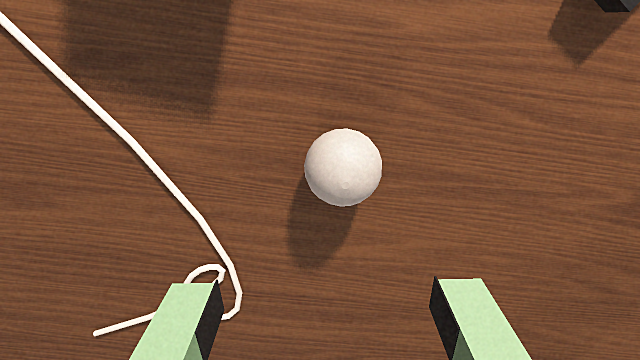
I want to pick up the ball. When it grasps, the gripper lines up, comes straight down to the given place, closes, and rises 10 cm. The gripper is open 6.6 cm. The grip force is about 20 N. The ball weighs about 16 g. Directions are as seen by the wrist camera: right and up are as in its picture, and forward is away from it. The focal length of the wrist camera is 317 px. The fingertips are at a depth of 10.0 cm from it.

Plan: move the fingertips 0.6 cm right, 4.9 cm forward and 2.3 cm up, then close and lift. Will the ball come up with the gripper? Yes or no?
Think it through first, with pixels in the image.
Open fingertips: (266, 207) and (407, 205)
Their height above the table: 3.2 cm
Way in: clear.
The fingers overlap it by 0.4 cm from their tips.
They meet a corner or a slope.
That's too steep for friction to hold.
Answer: No

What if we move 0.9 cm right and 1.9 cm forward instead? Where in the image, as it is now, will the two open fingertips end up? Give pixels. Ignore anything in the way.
(259, 276) and (436, 273)
